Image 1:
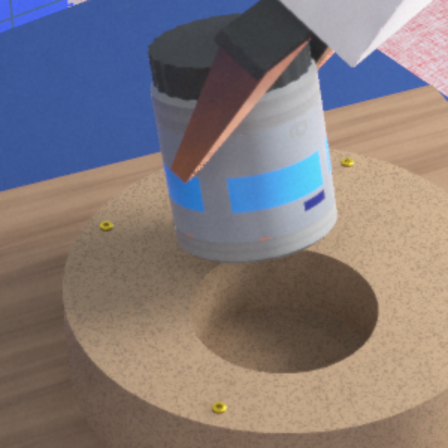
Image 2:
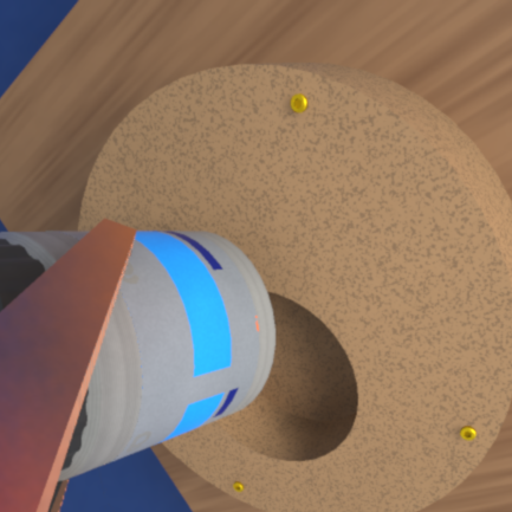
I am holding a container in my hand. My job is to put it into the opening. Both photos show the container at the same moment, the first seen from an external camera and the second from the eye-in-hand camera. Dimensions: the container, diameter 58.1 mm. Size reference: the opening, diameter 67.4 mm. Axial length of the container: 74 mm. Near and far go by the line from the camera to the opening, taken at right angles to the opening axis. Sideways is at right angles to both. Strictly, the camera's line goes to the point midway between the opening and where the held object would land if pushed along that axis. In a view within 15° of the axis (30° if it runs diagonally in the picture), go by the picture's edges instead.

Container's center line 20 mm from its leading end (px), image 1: [250, 179]
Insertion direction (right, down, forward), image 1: [-0.10, 0.78, 0.62]
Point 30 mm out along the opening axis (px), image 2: [220, 426]
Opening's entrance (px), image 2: [267, 380]
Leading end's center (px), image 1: [257, 229]
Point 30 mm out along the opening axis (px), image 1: [285, 244]
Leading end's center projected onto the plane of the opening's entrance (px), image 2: [230, 308]
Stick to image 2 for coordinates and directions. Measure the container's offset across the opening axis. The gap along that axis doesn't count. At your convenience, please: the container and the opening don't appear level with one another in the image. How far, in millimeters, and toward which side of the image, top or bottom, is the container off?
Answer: Toward the top, 27 mm
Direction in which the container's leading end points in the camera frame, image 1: [0.07, 0.90, 0.43]
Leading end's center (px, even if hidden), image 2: [206, 325]
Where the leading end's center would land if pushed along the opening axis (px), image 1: [257, 260]
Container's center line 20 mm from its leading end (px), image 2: [156, 334]
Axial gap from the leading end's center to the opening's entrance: 15 mm
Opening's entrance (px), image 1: [284, 308]
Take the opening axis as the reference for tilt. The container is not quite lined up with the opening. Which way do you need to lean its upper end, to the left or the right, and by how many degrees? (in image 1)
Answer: To the right, 9°
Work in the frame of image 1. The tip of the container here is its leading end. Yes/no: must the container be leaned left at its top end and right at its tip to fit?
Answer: no
